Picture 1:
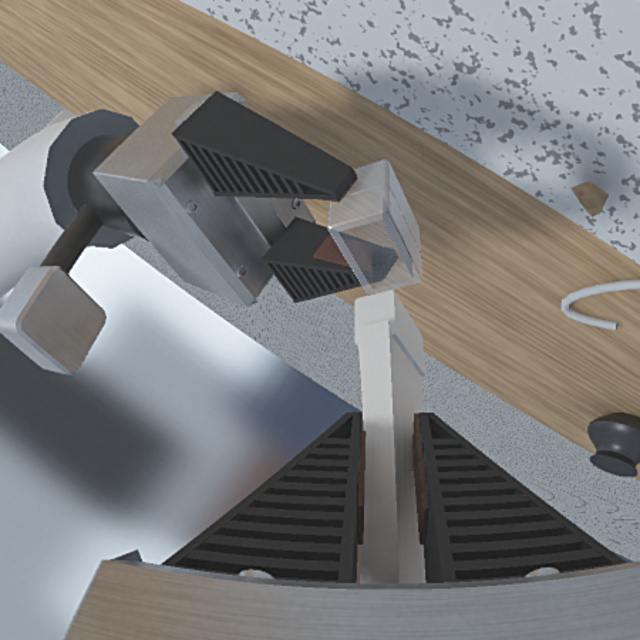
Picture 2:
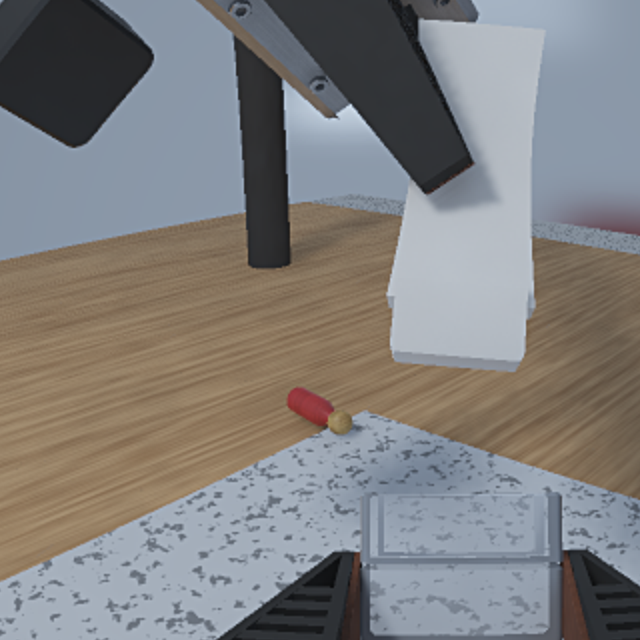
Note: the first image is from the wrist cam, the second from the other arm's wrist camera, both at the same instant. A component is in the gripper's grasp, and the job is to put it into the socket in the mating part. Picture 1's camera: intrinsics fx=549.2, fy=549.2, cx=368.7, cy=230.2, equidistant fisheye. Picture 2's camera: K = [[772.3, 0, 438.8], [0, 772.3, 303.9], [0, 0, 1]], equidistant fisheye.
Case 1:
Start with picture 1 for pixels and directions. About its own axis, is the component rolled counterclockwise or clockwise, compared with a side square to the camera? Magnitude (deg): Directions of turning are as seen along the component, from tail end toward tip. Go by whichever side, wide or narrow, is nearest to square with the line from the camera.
Counterclockwise, 19°
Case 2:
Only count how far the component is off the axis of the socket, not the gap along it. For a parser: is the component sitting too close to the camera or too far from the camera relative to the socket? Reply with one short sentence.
It is too close to the camera.
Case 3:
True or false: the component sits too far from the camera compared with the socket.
False
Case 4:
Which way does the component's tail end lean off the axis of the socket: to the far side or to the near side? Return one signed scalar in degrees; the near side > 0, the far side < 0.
-5
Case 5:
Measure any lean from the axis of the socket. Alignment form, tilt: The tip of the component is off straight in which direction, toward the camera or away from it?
The tip is off straight by 5° toward the camera.
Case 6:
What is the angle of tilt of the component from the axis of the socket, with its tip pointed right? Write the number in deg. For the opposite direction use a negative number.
-2
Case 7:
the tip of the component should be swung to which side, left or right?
right
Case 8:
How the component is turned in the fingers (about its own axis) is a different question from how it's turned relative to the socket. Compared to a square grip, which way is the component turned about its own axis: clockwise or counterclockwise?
Counterclockwise
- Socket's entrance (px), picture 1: [377, 256]
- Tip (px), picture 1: [390, 316]
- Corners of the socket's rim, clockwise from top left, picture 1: [338, 231], [382, 219], [413, 279], [372, 289]
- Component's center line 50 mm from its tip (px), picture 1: [399, 514]
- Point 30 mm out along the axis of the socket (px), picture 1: [376, 344]
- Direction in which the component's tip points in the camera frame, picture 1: [-0.02, -0.74, 0.67]
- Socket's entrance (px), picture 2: [460, 495]
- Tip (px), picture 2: [455, 361]
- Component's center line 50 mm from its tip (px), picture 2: [476, 104]
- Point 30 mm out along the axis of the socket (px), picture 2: [459, 314]
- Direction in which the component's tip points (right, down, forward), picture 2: [-0.09, 0.96, -0.27]
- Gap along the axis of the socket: 22.7 mm
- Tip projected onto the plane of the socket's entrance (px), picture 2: [456, 495]
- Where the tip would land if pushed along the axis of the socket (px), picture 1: [389, 252]
